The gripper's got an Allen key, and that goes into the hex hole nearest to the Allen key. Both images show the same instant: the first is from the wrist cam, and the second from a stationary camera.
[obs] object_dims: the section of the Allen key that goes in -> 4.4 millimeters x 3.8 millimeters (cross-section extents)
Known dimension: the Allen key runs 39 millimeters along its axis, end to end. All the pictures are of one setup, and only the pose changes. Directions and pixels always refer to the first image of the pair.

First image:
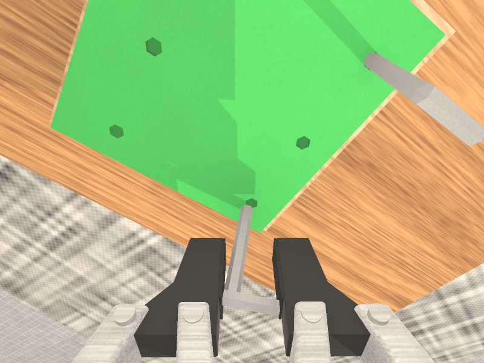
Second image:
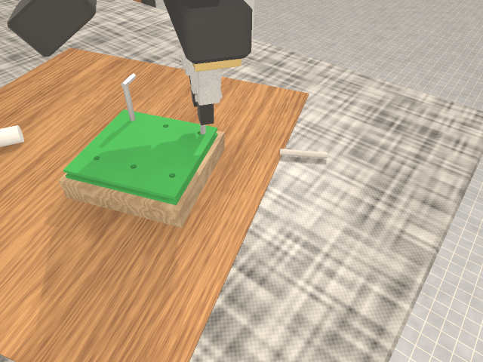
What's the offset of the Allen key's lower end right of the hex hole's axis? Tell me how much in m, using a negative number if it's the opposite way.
-0.0016
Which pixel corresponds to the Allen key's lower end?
(247, 208)
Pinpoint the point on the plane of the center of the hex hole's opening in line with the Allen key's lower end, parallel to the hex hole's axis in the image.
(247, 207)

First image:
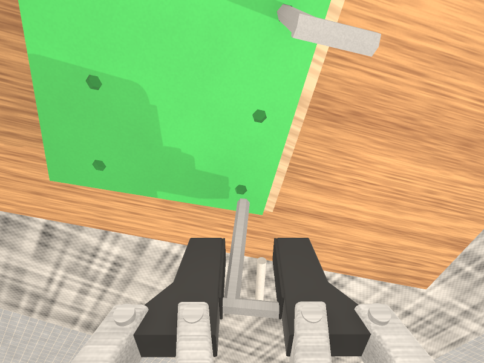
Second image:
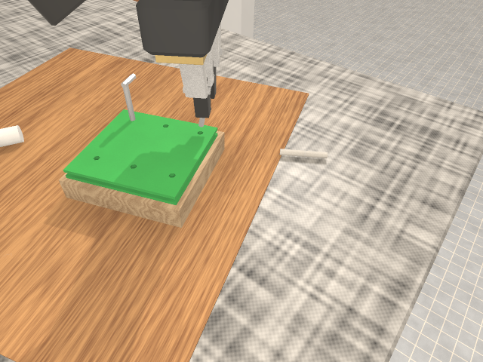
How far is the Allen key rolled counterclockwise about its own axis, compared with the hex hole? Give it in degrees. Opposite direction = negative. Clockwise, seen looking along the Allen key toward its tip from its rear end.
+12
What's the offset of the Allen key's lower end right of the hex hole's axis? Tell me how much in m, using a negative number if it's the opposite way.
+0.0009
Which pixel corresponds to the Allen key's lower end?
(243, 201)
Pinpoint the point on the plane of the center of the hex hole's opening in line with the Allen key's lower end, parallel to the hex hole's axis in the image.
(243, 191)
